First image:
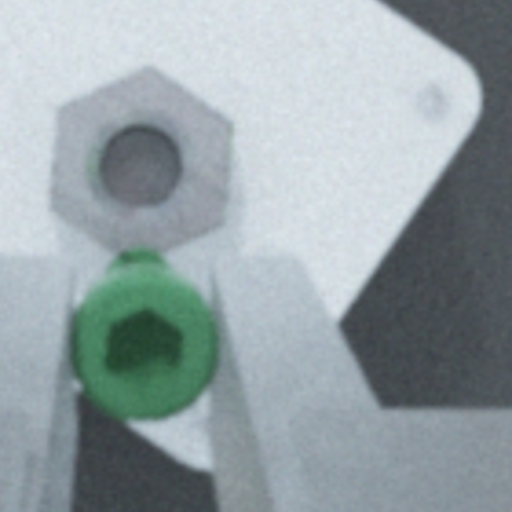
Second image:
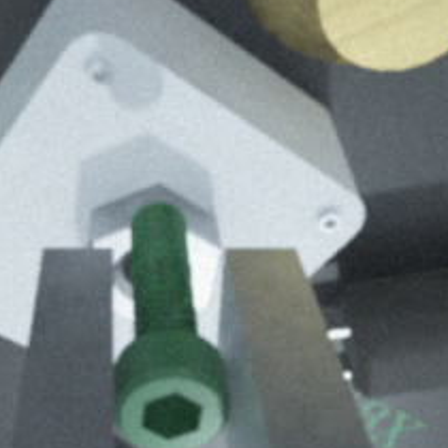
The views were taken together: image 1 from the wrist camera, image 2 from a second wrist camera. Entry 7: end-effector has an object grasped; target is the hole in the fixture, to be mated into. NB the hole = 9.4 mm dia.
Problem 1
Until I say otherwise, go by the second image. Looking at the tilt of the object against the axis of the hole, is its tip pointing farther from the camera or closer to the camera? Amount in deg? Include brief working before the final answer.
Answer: Tip at (158, 224)
30 mm back along its center line: (168, 365)
If it were straight, that would be at (169, 380)
The difference has a component of 14.7 px closer to the camera
At about 6.08 px/mm, that's 14.7 / 6.08 = 2.4 mm
Its back end leans asin(2.4 / 30) = 5° that way, so its tip points farther from the camera
=> farther, 5 degrees

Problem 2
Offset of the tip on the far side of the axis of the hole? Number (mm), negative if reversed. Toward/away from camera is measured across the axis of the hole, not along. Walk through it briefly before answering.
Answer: Tip at (158, 224), hole at (152, 274)
Gap along the axis ≈ 4.3 mm
Pushed straight in, it lands at (156, 206)
Its miss has a component of 67.9 px closer to the camera
Scale that way ≈ 5.37 px/mm
Offset = 67.9 / 5.37 = 12.6 mm
=> -12.6
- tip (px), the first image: (139, 283)
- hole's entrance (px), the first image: (141, 165)
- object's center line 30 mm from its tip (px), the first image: (143, 332)
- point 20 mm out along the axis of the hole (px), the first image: (142, 161)
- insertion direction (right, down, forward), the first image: [0.01, 0.03, 1.00]
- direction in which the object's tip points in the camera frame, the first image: [0.00, -0.05, 1.00]
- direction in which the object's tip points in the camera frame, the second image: [0.00, -0.64, 0.77]
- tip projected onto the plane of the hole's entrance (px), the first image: (139, 281)

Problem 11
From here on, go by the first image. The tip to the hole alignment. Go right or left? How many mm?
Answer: right, 0.2 mm

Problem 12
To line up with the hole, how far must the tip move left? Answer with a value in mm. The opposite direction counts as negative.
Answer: -0.2

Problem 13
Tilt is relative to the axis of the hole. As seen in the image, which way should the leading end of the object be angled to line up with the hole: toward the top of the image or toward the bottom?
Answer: bottom

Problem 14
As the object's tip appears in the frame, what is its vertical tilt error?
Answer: Tip tilted up
